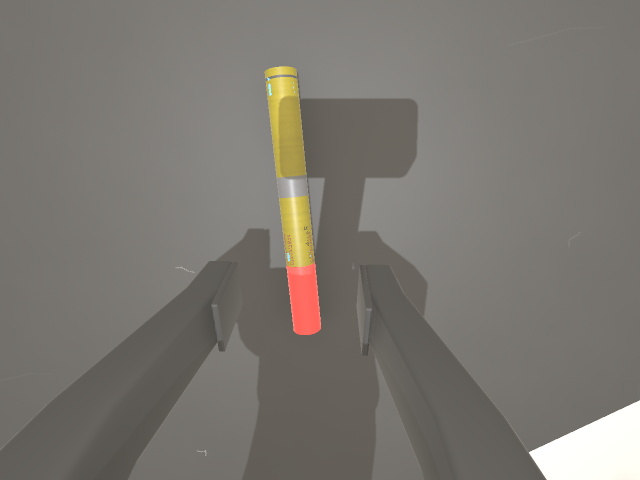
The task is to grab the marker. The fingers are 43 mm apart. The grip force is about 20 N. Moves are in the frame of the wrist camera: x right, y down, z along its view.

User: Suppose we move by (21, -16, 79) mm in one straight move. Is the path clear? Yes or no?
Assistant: No

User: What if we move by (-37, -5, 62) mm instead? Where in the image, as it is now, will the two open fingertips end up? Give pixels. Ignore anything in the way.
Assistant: (201, 259) and (278, 260)

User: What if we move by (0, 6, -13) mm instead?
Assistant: (231, 304) and (362, 308)

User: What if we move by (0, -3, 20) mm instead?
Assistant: (251, 270) and (352, 272)

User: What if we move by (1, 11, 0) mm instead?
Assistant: (244, 313) and (361, 316)

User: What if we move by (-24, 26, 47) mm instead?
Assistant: (215, 322) and (300, 325)

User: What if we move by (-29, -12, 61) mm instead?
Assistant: (213, 247) and (292, 249)
